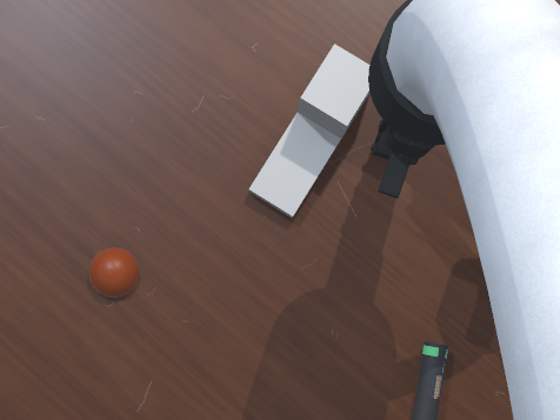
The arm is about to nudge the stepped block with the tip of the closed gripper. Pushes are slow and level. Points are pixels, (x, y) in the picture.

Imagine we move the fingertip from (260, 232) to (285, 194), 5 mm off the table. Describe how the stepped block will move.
It slides along with almost no turn.
